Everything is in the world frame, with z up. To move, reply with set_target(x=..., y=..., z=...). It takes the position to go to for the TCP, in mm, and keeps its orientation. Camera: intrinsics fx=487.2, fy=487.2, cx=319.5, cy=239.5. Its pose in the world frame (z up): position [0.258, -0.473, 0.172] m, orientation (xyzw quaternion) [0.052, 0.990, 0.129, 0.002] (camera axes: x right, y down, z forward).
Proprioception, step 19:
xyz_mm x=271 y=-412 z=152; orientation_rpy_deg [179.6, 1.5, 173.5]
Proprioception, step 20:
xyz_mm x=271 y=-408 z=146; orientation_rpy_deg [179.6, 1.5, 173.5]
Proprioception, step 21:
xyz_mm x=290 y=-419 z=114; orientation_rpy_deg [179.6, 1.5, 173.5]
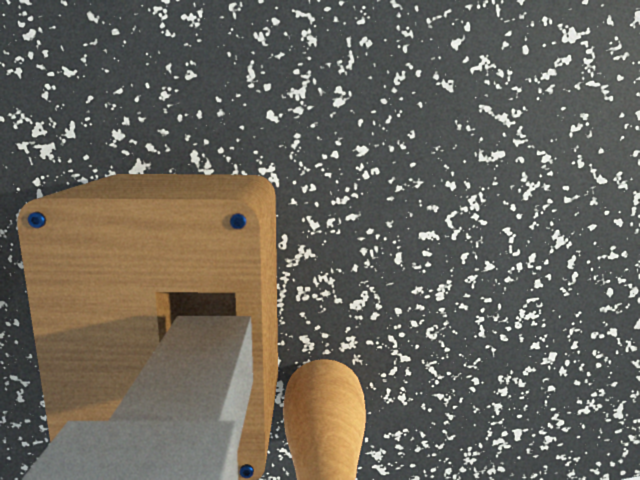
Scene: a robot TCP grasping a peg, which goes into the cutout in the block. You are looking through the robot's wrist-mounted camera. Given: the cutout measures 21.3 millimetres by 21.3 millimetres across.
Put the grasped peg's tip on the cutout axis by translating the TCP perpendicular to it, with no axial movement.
set_target(x=296, y=-422, z=114)

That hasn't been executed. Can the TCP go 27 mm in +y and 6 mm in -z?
set_target(x=290, y=-392, z=108)
